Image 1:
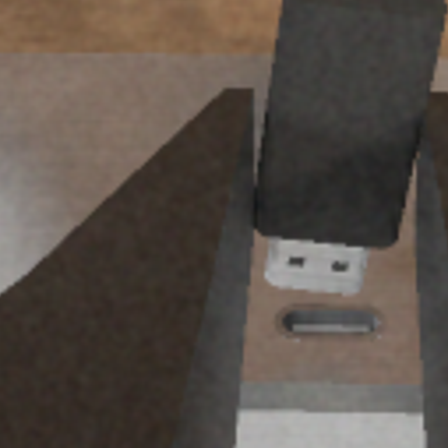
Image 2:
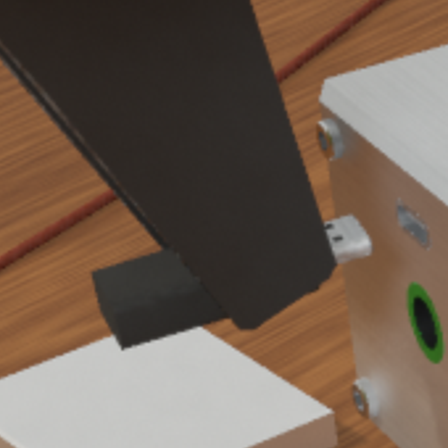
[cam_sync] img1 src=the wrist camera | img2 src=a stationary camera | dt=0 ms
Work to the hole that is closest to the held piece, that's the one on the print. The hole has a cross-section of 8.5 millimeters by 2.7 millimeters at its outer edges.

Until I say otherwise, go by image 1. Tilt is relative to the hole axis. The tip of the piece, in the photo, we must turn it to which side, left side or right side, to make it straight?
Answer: right

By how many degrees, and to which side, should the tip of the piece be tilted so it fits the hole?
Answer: 7° to the right

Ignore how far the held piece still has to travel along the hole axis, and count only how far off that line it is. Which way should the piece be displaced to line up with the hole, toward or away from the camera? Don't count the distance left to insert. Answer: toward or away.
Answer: away

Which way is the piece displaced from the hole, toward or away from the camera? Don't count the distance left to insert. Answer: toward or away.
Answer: toward

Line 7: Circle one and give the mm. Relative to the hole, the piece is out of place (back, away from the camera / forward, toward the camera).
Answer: Forward, toward the camera, 1.5 mm

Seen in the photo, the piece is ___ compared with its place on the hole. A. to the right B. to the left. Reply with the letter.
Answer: B

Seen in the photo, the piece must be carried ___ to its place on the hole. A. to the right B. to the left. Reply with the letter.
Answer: A

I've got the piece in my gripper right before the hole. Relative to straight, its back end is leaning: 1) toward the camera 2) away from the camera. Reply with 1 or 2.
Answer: 2
